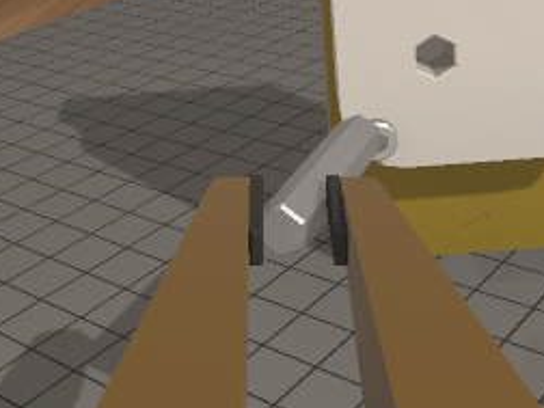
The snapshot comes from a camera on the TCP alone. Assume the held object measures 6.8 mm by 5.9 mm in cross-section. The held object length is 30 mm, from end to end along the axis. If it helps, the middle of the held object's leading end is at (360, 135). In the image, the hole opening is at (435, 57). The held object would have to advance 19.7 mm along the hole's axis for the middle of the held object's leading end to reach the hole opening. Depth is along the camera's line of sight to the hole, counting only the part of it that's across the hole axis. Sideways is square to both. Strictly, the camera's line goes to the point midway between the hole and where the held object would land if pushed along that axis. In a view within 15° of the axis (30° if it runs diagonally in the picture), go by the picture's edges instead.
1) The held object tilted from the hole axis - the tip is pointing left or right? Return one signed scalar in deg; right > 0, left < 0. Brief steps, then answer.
Tip at (360, 135)
30 mm back along its center line: (281, 231)
If it were straight, that would be at (384, 239)
The difference has a component of 95.5 px left
At about 8.65 px/mm, that's 95.5 / 8.65 = 11.0 mm
Its tail end leans asin(11.0 / 30) = 22° that way, so its tip points right
=> 22

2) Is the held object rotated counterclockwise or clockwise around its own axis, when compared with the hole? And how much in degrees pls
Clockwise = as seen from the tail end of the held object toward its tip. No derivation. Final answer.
5° clockwise

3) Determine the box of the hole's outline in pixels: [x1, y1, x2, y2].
[415, 37, 454, 77]

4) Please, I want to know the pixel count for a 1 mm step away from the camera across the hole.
5.9

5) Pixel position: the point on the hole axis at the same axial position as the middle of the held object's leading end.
(458, 102)

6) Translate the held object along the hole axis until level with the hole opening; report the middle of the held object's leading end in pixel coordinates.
(348, 87)

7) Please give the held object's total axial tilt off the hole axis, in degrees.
23
